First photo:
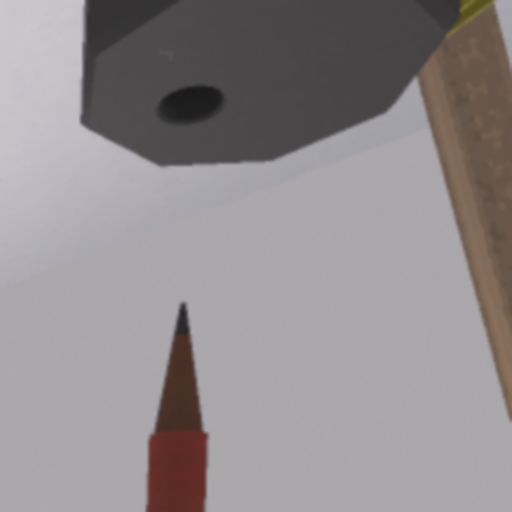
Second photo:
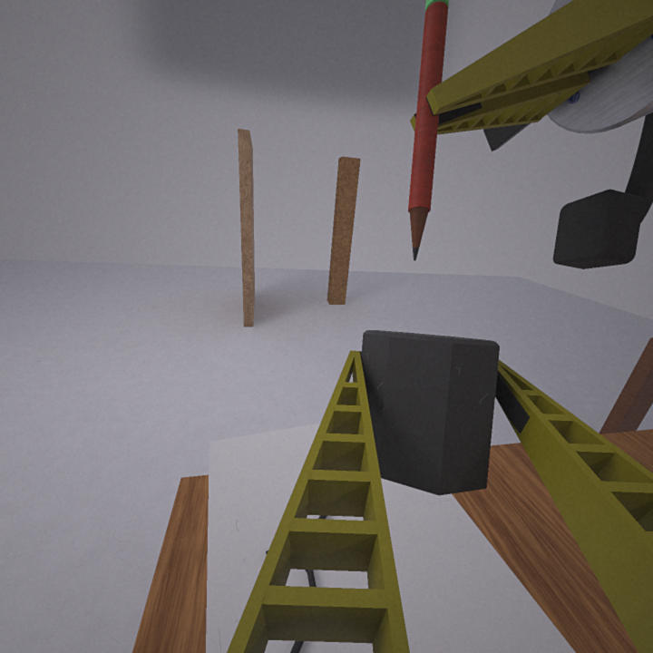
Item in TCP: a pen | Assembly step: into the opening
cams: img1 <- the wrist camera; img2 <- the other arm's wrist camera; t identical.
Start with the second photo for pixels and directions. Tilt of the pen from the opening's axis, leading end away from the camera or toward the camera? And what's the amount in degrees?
away, 0.1°
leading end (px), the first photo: (183,303)
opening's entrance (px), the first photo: (190,106)
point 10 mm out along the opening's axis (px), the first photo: (188,175)
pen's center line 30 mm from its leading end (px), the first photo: (175,505)
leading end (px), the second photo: (414,260)
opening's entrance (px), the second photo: (408,333)
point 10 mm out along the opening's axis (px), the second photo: (410,307)
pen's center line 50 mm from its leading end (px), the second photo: (426,131)
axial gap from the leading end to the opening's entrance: 28.5 mm
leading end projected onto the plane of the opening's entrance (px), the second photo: (408,333)
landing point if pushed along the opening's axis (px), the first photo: (190,106)
